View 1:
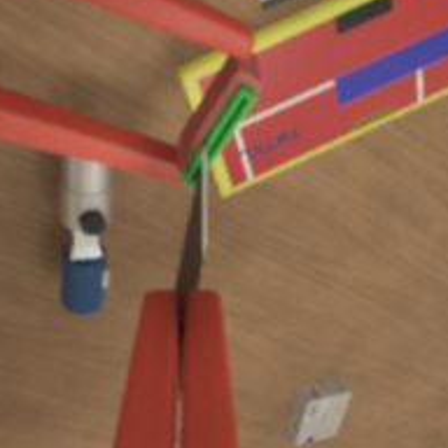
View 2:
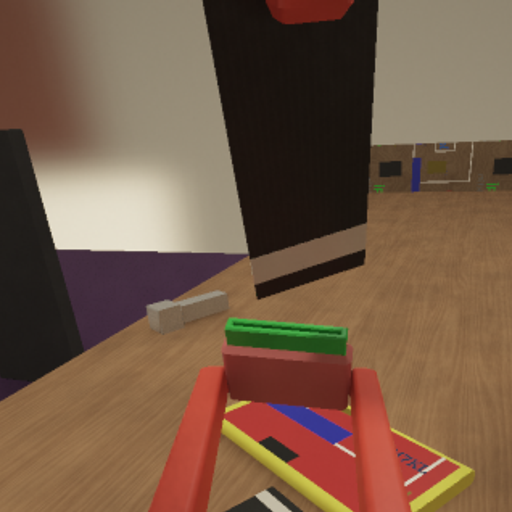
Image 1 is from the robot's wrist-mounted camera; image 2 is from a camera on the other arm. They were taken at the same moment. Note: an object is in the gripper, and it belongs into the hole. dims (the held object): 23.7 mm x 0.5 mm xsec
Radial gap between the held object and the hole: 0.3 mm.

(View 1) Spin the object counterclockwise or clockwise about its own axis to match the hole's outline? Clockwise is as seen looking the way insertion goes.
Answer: Clockwise
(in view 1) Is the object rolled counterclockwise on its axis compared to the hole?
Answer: Yes
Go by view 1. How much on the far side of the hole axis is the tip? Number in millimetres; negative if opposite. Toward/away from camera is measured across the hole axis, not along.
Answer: +5.0
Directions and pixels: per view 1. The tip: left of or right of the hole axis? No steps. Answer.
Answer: Left
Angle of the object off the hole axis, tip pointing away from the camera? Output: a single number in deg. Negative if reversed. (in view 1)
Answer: +5
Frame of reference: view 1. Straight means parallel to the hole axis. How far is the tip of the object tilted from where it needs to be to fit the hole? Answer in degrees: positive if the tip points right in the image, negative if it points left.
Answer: +5°
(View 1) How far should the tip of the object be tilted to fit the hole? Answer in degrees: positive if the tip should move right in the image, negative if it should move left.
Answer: -5°
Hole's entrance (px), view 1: (217,141)
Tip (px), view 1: (206,188)
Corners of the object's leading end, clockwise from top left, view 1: (205,141), (207,141), (207,233), (205,232)
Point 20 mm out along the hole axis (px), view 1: (218,186)
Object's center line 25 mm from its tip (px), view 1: (196,246)
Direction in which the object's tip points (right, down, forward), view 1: [0.09, -0.57, 0.81]
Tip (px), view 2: (312,281)
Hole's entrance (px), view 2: (286,327)
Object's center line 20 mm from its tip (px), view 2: (306,191)
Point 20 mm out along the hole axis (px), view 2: (282,248)
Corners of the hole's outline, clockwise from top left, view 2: (233,321), (341,330), (340,333), (232,324)
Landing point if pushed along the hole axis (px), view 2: (311,328)
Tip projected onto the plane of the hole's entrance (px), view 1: (206,160)
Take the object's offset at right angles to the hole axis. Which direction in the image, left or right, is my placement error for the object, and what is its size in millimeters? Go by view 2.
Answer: Right, 5.6 mm
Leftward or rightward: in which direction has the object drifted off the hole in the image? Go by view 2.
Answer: Rightward
